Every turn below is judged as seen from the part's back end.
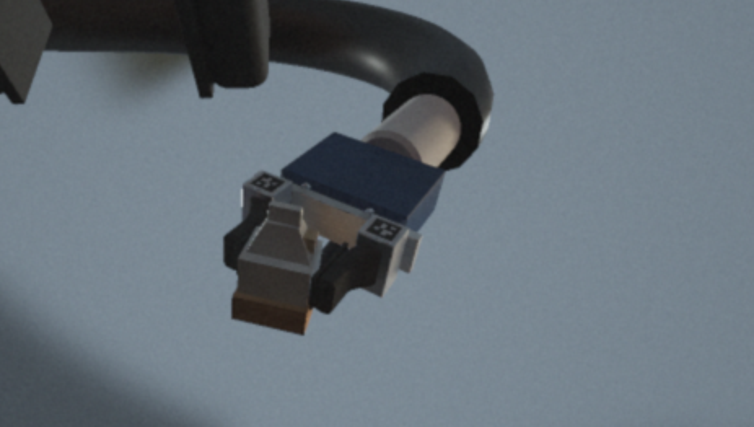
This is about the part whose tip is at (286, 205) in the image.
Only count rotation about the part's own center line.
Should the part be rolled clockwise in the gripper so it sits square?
no
